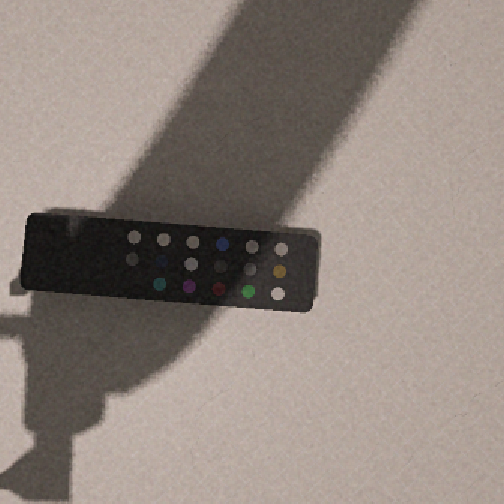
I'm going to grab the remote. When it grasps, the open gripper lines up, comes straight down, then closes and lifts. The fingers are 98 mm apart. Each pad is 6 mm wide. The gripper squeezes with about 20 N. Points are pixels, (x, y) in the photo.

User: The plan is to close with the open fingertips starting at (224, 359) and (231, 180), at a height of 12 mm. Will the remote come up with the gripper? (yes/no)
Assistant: yes
